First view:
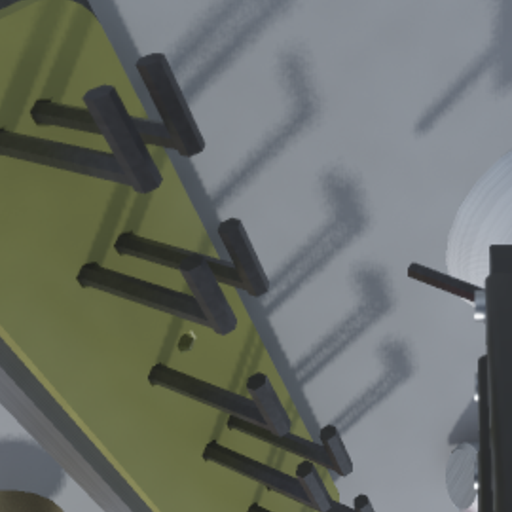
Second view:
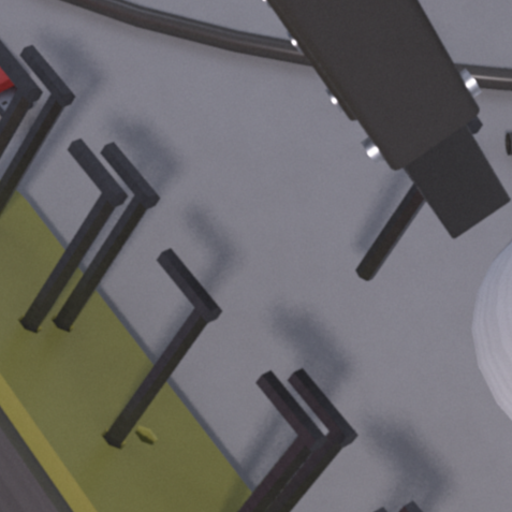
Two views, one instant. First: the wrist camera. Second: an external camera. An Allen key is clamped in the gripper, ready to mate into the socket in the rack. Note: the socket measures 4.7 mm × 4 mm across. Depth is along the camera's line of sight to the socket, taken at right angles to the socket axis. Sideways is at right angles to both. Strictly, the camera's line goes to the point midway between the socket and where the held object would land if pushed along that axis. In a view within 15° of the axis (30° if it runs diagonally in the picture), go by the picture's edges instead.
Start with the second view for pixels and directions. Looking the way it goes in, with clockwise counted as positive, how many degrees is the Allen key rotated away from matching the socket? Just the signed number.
+18

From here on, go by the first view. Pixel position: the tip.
[411, 269]

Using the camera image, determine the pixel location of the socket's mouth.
[186, 342]

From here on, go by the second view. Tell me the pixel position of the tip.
[363, 275]

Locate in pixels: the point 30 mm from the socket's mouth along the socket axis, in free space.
[227, 322]

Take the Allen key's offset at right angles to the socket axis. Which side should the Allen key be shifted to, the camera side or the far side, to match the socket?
The camera side, 31 mm.

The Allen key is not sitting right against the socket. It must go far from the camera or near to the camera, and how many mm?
Near to the camera, by 31 mm.

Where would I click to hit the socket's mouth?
[146, 435]

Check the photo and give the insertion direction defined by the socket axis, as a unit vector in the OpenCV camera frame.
[-0.51, 0.72, 0.48]

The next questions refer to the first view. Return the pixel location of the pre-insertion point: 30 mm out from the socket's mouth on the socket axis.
[290, 379]

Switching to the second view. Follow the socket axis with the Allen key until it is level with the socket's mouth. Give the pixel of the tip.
[254, 417]

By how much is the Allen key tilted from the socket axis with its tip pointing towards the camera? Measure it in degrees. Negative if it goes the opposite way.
-6

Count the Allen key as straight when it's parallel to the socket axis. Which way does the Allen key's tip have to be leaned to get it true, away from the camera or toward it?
Toward

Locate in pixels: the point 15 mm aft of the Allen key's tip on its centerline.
[402, 218]

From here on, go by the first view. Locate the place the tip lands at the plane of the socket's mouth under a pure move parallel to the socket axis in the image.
[278, 235]

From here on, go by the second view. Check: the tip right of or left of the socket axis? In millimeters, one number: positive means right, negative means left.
15

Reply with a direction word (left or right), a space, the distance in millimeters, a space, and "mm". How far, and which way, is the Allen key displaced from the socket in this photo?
right 15 mm

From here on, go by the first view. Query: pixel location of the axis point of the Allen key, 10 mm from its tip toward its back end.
[445, 282]

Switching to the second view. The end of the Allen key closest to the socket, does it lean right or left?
It leans right.
